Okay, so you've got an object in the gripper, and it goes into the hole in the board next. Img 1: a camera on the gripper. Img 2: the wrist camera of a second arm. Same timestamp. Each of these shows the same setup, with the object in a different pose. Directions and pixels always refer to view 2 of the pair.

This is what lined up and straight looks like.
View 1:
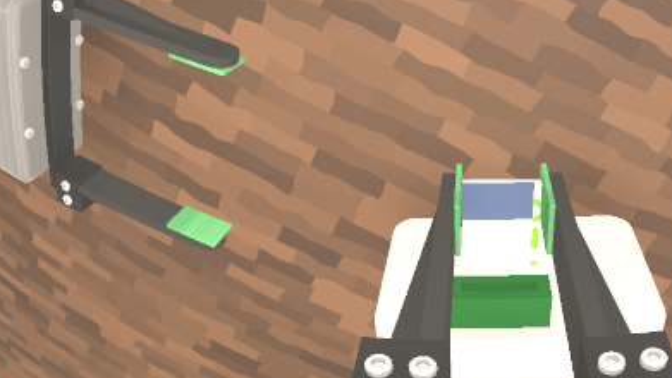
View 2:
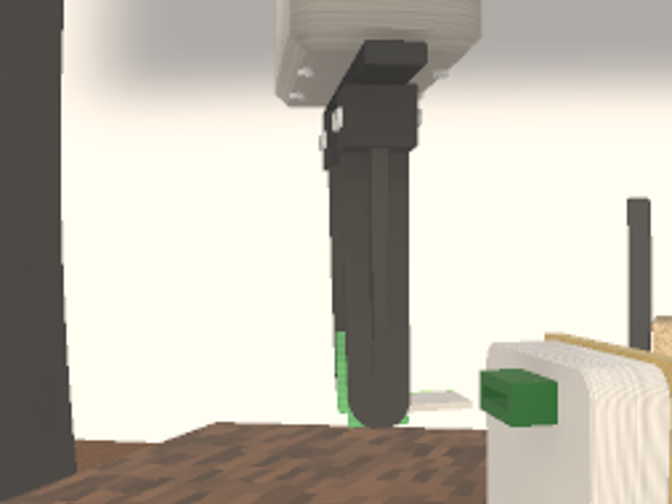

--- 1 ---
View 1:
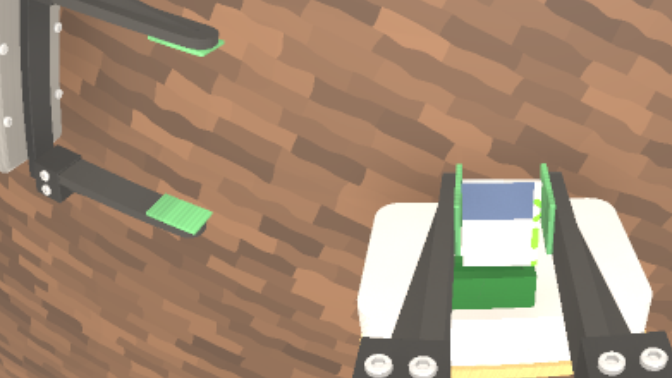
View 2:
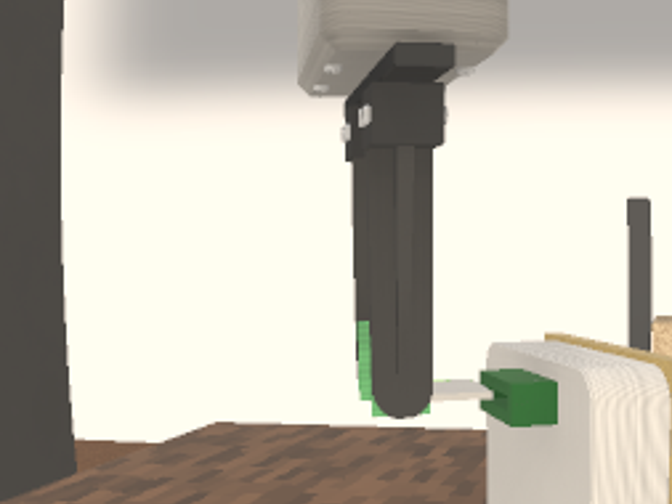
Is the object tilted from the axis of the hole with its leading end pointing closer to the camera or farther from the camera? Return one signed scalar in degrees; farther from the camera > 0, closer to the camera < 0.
0
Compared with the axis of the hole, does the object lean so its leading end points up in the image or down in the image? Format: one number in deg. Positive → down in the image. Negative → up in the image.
0
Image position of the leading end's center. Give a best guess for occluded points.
(481, 388)
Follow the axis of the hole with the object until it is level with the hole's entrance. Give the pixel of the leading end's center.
(489, 387)
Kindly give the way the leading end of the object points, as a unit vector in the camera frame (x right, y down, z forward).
[0.97, -0.06, 0.24]

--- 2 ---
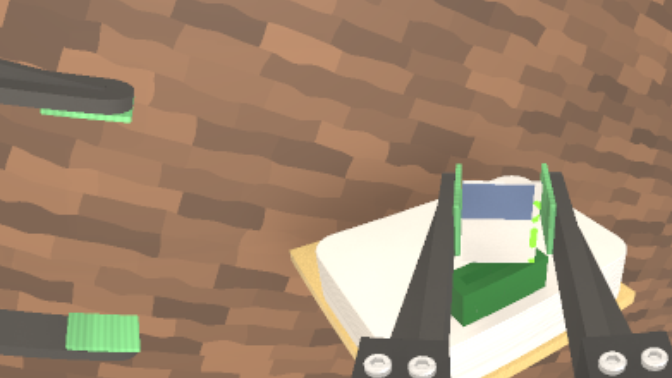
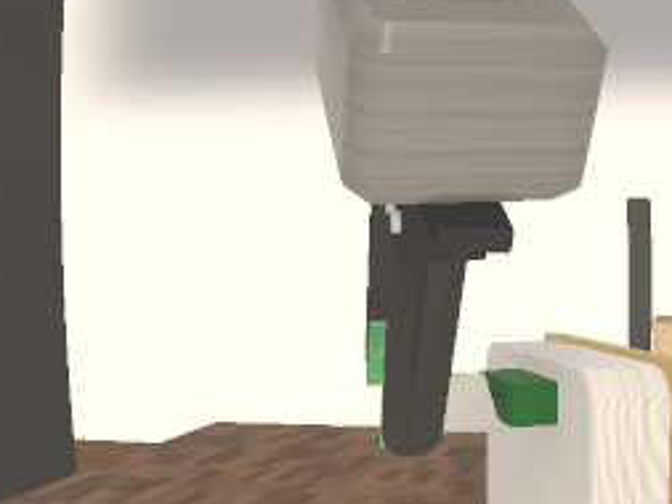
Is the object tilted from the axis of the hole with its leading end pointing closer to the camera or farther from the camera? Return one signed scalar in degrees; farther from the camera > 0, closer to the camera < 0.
1
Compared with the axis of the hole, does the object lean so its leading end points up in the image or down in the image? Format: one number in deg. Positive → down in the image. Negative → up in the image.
3
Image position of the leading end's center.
(491, 401)
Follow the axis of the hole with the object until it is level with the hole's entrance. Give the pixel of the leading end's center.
(493, 401)
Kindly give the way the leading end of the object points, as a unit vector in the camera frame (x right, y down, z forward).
[0.96, -0.01, 0.27]
